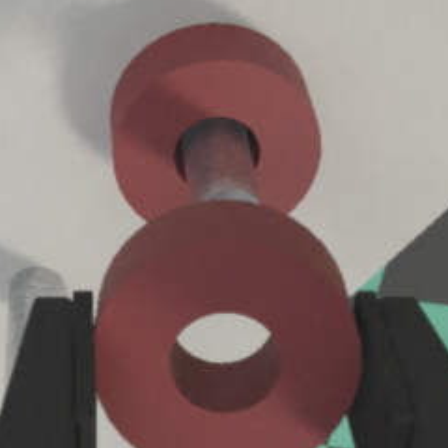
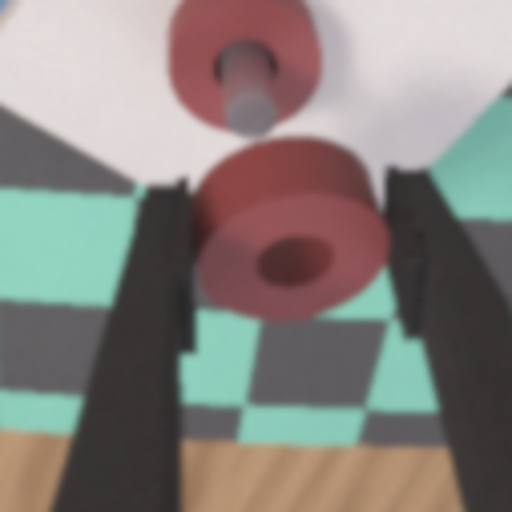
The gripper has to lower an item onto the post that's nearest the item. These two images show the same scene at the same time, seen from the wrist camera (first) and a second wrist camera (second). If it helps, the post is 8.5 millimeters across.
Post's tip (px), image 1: (229, 221)
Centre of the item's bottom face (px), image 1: (222, 316)
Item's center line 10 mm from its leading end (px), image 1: (224, 358)
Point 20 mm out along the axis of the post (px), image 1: (247, 320)
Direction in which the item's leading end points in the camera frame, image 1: [0.08, -0.38, 0.92]
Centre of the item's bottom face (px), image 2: (281, 201)
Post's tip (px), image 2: (251, 117)
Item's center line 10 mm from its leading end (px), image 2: (293, 254)
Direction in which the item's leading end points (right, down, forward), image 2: [-0.09, -0.69, 0.72]
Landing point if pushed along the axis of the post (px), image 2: (270, 122)
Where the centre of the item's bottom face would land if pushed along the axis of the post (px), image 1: (205, 211)
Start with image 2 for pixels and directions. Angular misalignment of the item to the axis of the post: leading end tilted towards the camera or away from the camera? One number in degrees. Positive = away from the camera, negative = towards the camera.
-11
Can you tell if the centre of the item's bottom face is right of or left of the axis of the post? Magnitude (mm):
Right, 2.7 mm
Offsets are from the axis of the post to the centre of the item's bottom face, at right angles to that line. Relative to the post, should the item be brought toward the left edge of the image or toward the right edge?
It should be brought toward the left edge.
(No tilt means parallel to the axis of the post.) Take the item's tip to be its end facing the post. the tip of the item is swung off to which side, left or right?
left
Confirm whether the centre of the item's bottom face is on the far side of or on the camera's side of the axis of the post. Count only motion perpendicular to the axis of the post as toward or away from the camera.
Far side
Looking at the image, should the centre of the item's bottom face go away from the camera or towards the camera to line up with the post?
Towards
